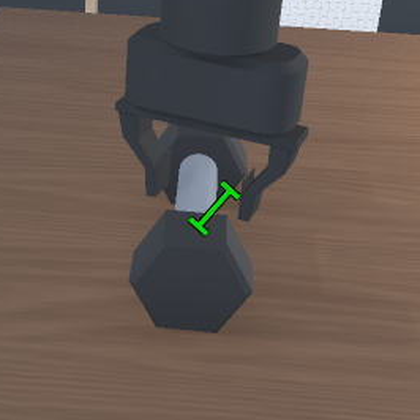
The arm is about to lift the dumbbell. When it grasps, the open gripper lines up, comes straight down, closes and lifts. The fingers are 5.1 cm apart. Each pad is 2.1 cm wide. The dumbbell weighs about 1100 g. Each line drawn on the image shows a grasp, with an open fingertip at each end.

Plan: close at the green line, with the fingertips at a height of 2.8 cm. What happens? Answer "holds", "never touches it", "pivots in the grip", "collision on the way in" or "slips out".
collision on the way in
